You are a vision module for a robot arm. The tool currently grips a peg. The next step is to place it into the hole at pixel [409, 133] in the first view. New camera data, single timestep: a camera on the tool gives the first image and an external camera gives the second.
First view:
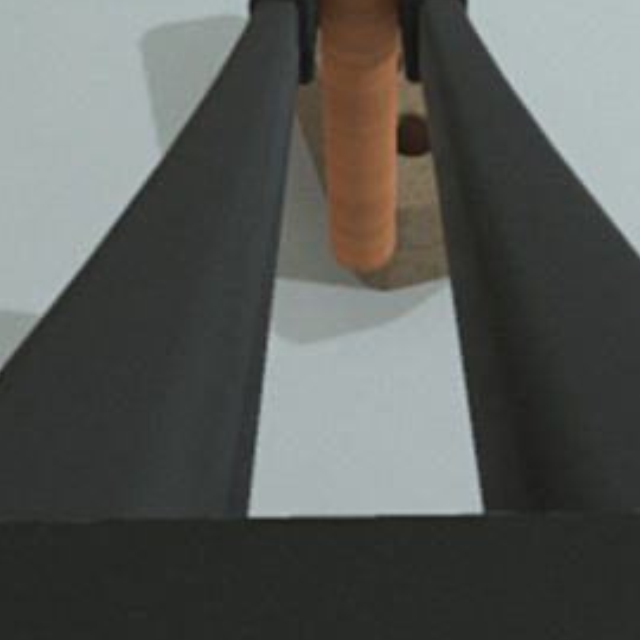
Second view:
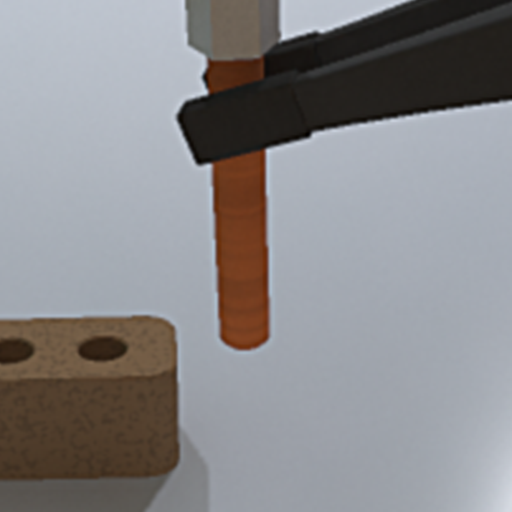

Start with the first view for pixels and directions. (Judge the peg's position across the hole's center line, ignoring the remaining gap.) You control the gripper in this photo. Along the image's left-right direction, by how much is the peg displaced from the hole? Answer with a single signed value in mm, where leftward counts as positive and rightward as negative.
+6 mm
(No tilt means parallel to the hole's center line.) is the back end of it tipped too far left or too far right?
left
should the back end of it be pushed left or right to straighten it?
right
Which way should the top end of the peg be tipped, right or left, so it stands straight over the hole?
It should be tipped right.
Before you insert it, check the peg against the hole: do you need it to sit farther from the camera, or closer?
Farther
